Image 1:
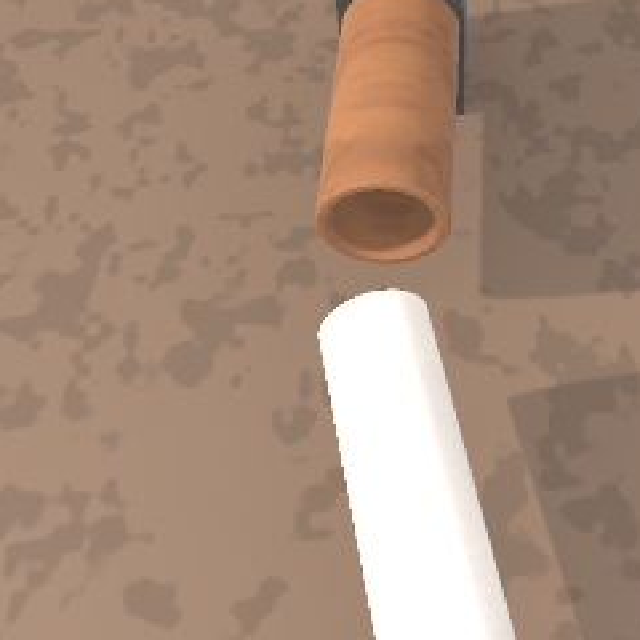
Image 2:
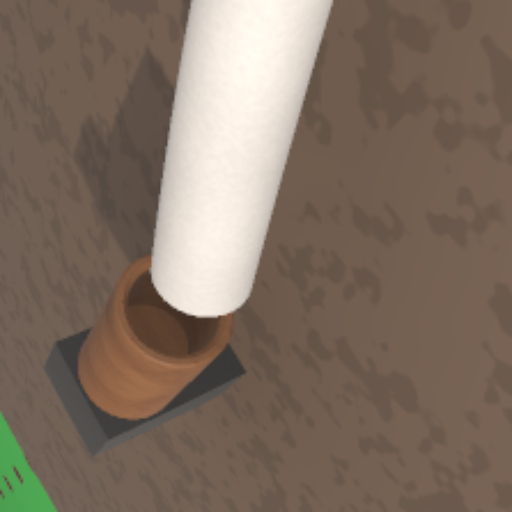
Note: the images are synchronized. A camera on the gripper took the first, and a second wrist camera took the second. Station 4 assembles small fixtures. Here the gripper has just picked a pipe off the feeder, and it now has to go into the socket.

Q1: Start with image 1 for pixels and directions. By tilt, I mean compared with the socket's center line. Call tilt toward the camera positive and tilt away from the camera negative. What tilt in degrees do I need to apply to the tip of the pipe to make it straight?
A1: +2°
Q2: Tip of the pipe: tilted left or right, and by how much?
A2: Left by 16°
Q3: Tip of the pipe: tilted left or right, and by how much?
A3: Left by 16°
